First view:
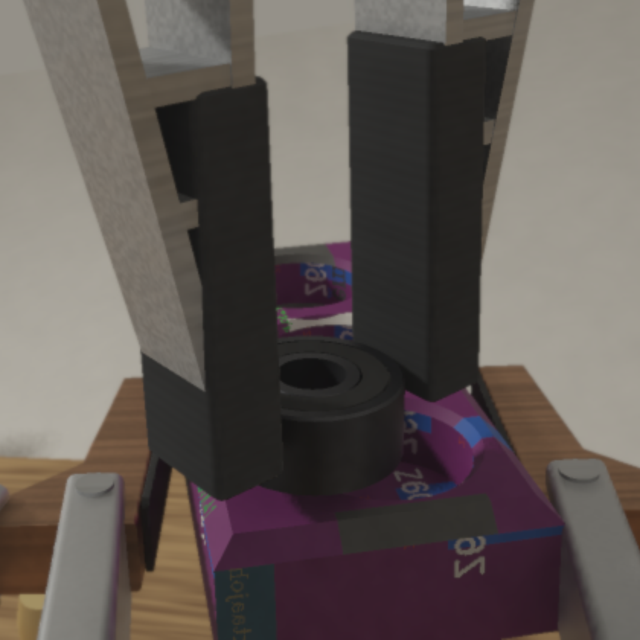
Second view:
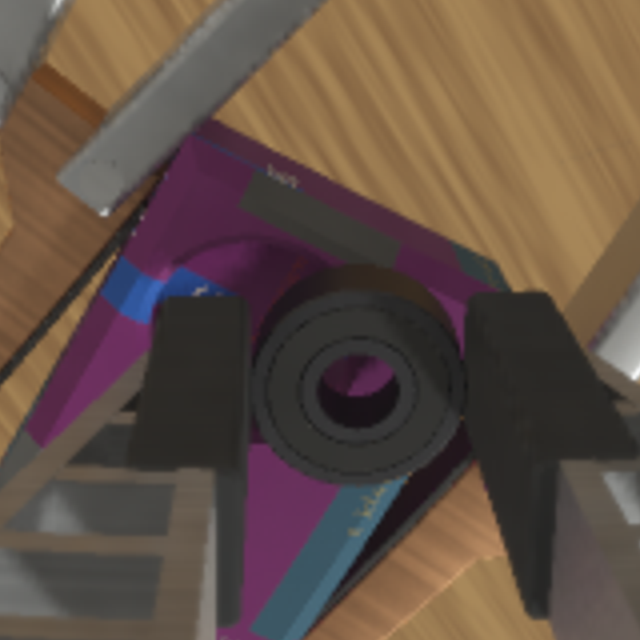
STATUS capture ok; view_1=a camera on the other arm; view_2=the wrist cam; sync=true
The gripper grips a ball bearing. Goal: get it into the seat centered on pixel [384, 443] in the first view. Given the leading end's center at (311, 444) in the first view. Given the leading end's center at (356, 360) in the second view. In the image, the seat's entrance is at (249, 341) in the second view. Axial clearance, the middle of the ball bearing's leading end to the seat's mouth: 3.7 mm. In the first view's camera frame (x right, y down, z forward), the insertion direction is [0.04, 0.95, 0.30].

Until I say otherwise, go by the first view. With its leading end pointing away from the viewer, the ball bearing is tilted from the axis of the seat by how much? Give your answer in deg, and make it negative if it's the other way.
-1
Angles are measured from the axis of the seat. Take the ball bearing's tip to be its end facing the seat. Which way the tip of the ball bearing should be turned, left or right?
It should be turned to the right.
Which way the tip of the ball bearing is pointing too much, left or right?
It points too much to the left.
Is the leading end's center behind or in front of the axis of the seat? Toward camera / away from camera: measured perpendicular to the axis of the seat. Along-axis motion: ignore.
In front
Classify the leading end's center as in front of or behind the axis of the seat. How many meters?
0.0065 m in front
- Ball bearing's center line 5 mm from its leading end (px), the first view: (311, 404)
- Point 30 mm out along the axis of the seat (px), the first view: (383, 201)
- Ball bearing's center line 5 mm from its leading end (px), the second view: (357, 377)
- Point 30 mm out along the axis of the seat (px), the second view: (243, 460)
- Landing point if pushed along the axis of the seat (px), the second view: (354, 347)
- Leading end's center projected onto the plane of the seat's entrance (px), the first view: (311, 473)
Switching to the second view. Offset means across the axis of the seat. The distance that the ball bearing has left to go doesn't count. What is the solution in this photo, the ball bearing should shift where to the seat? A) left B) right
A
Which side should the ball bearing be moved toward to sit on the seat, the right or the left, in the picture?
left
